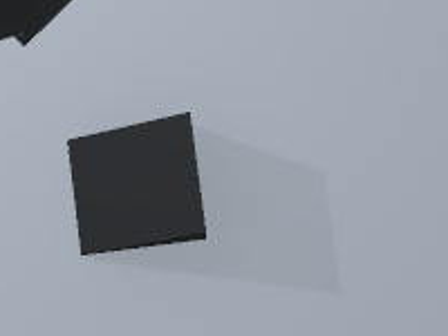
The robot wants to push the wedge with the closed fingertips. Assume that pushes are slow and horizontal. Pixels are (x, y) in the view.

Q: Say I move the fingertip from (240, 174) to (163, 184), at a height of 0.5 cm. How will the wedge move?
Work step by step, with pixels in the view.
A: In the view, it goes mostly left.
The center of mass is at (152, 184).
The push's line passes through the center of mass.
Pushing left, through the center of mass, slides it with almost no turn.
Answer: It slides along with almost no turn.
